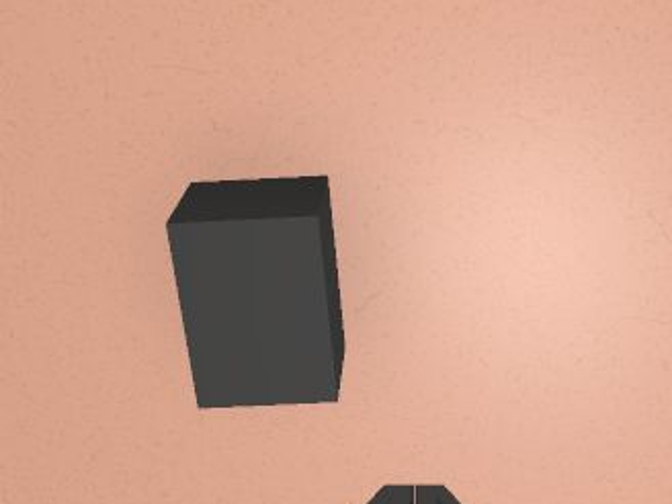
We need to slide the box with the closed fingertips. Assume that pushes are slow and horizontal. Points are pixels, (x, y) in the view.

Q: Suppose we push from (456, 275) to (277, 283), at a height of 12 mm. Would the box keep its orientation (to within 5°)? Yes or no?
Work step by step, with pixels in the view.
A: In the view, it goes mostly left.
The center of mass is at (263, 291). Projected to the push's height, it's at (265, 285).
The push's line passes through the center of mass.
Pushing left, through the center of mass, slides it with almost no turn.
Answer: Yes
